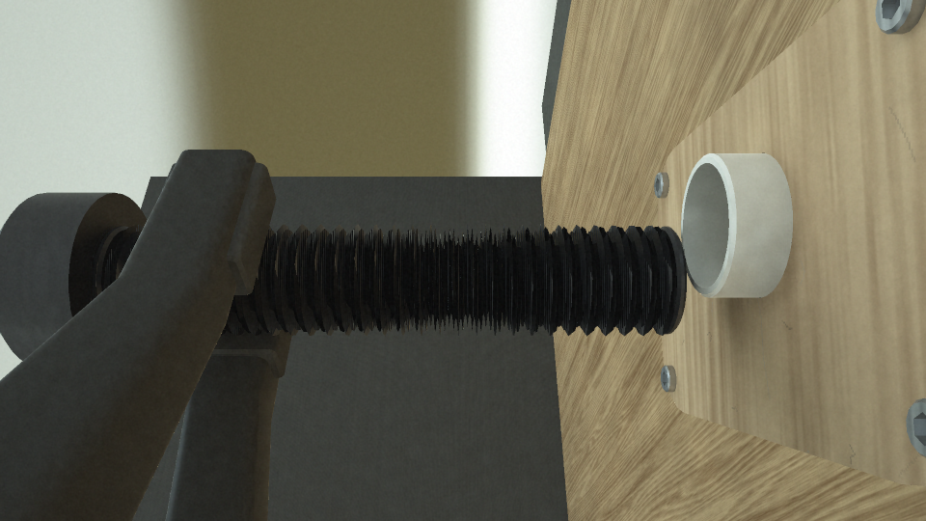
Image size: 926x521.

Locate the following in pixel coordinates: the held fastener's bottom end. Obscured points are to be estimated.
(669, 280)

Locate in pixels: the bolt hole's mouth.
(703, 225)

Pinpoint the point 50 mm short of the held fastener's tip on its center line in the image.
(318, 280)

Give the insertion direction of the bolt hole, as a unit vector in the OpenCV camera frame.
[1.00, 0.00, 0.00]

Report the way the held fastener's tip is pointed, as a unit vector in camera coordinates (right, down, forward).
[1.00, 0.00, 0.00]

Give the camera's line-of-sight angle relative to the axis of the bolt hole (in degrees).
70°

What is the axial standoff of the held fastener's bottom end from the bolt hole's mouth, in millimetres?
2 mm

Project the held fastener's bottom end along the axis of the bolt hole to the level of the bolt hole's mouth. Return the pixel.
(684, 280)

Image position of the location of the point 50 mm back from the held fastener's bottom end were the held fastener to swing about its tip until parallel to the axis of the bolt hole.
(318, 280)

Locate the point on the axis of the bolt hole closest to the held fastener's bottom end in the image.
(688, 225)

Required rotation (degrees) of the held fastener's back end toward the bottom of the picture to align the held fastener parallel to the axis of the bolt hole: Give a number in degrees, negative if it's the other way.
0

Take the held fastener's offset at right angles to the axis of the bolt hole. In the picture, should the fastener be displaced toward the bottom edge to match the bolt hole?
No

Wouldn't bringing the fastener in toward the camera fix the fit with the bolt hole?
Yes

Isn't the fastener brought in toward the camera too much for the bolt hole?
No
